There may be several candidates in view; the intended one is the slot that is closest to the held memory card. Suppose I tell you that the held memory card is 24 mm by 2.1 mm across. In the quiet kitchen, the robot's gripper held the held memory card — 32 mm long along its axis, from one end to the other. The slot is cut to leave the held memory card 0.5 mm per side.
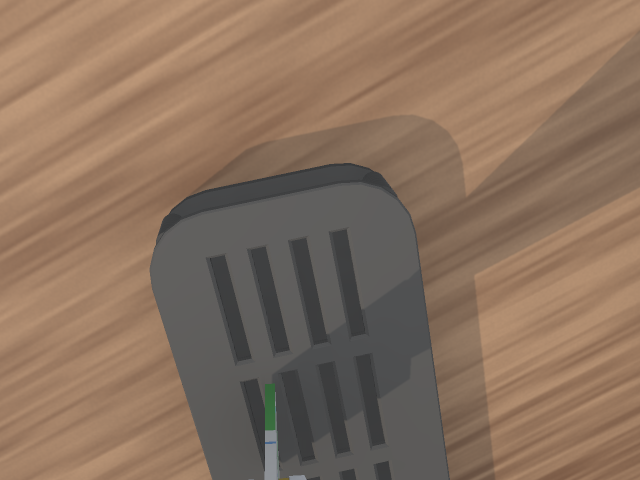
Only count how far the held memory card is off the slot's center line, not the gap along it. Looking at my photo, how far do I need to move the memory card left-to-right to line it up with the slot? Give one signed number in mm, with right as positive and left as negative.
-2.2 mm

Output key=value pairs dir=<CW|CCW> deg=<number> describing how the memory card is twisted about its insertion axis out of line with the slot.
dir=CW deg=9

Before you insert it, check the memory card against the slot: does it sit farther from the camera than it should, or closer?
Closer

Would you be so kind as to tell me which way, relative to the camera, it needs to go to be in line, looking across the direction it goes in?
Away from the camera

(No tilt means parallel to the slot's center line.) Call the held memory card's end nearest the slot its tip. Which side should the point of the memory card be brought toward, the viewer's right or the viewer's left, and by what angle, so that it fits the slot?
The viewer's left, 2°

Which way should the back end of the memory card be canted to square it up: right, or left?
It should be canted right.
